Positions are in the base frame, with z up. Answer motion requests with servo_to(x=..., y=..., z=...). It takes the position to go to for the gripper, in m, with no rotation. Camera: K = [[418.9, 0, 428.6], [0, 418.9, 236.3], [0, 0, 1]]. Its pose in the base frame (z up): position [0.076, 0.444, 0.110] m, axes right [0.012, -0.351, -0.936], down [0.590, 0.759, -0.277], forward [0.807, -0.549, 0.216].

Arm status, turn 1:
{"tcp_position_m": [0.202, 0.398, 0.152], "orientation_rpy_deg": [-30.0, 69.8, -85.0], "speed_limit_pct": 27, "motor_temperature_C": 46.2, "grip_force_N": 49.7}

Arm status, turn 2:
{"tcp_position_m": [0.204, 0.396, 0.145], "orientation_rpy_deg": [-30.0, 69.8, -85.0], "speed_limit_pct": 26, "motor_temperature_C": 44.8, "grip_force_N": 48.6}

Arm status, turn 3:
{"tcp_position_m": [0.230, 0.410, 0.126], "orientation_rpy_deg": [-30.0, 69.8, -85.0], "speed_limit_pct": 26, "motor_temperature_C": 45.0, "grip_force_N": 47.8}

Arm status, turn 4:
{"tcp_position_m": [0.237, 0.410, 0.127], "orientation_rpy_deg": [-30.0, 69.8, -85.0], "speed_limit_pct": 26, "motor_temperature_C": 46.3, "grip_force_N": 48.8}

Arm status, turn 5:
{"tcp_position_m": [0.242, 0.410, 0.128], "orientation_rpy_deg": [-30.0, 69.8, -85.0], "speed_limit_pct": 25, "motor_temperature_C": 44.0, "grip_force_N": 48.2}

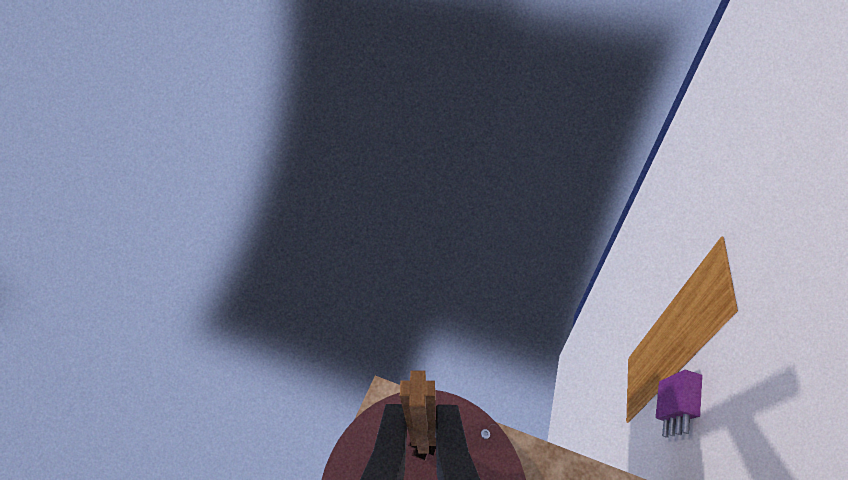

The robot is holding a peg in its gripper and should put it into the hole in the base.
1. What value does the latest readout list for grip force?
48.2 N
